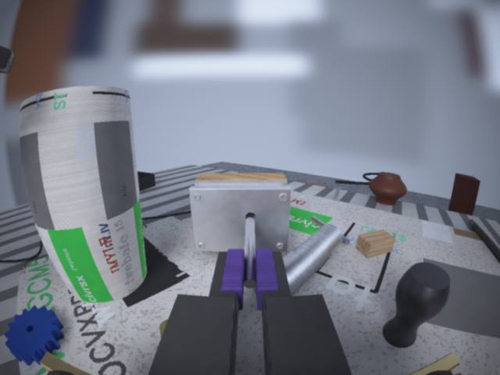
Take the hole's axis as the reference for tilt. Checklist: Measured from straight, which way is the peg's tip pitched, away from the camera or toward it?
The tip is pitched 6° toward the camera.
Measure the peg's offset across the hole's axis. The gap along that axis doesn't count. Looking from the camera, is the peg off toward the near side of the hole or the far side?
Far side
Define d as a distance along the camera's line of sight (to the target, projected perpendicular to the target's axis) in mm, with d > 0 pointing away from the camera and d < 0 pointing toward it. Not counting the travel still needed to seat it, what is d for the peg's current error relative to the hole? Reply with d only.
2
